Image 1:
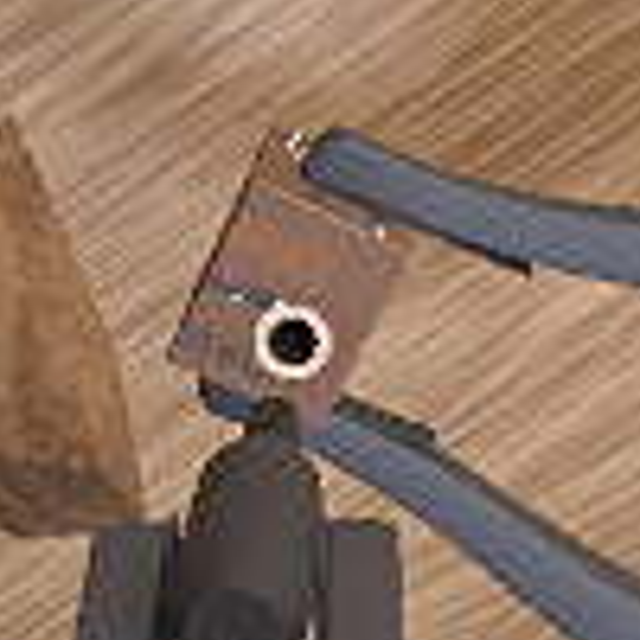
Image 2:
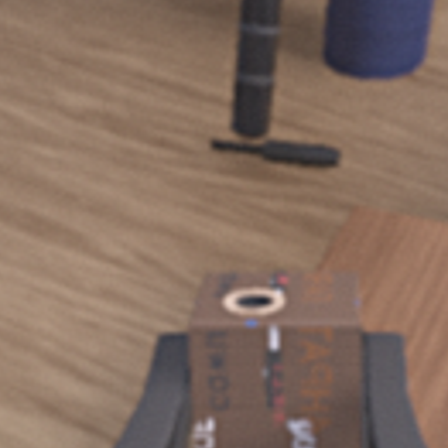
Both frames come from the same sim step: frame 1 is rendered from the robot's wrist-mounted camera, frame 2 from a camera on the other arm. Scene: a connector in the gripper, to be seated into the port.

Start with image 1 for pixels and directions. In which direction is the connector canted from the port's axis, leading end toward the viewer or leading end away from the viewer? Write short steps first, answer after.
Leading end at (273, 420)
50 mm back along its center line: (247, 559)
If it were straight, that would be at (228, 615)
The difference has a component of 57.6 px toward the viewer
At about 9.74 px/mm, that's 57.6 / 9.74 = 5.9 mm
Its back end leans asin(5.9 / 50) = 7° that way, so its leading end points away from the viewer
=> Away

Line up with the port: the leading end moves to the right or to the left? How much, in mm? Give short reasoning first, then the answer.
Leading end at (273, 420), port at (292, 342)
Gap along the axis ≈ 28.0 mm
Pushed straight in, it lands at (292, 341)
Its miss has a component of 0.4 px to the left
Scale that way ≈ 7.78 px/mm
Offset = 0.4 / 7.78 = 0.1 mm
=> 0.1 mm right

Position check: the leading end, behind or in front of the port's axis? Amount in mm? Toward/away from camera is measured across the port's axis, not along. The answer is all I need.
0.0 mm
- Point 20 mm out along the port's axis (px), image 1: (279, 396)
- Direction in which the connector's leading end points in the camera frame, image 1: [0.00, -0.24, 0.97]
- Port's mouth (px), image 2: (254, 301)
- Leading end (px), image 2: (249, 136)
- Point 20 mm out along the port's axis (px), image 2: (250, 185)
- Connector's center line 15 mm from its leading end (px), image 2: (258, 39)
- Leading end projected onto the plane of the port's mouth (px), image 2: (254, 301)

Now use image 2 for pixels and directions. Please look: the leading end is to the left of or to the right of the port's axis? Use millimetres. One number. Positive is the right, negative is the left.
0.0
